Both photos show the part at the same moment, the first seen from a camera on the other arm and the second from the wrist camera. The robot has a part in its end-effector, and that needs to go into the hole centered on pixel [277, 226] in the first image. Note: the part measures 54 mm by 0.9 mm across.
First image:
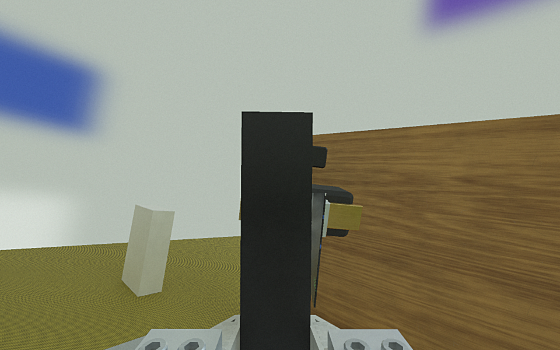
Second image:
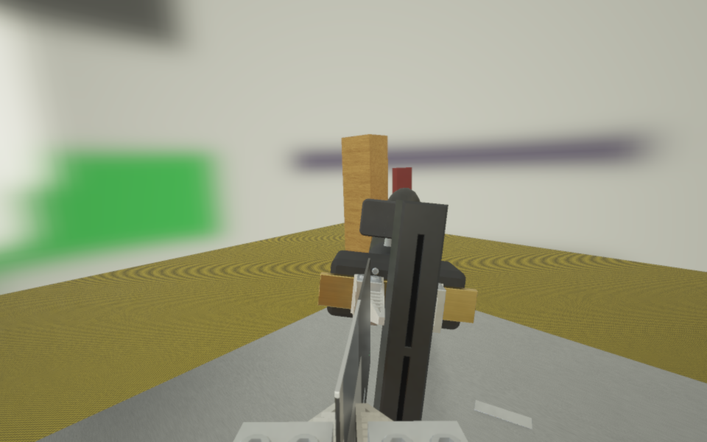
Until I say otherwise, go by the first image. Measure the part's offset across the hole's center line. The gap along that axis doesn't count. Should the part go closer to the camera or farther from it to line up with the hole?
Closer
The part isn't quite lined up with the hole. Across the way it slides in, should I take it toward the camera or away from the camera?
toward
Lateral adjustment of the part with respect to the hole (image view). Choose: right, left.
Left
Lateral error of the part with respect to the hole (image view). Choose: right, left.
Right
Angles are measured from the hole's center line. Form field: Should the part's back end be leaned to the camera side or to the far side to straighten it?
The back end should be leaned 6° to the camera side.
